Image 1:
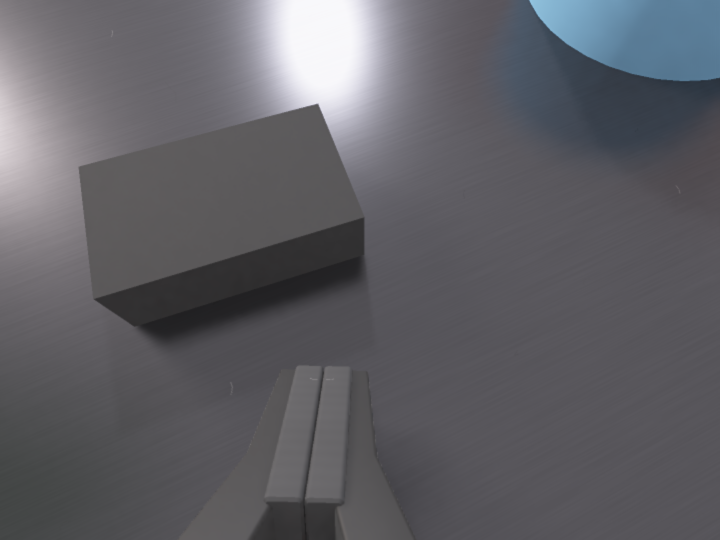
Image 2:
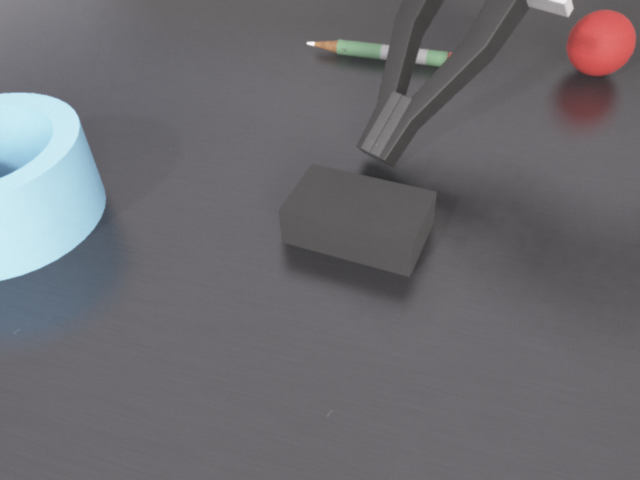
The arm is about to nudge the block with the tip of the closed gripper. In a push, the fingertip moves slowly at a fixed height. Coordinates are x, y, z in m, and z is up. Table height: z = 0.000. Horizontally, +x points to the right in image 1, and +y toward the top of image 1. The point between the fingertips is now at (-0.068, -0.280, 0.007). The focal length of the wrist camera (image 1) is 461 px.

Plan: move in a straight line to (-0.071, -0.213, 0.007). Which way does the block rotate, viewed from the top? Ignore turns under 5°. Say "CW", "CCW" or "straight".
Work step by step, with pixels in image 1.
The push goes from (324, 392) to (322, 171).
In image 1, it goes mostly up.
The center of mass is at (228, 212). Projected to the push's height, it's at (231, 219).
The push's line passes right of the center of mass.
Pushing up, right of the center of mass, turns it counterclockwise.
Answer: CCW

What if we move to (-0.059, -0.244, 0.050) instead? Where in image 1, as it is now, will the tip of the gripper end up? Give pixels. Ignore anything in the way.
(360, 167)

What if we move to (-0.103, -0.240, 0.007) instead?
(208, 250)
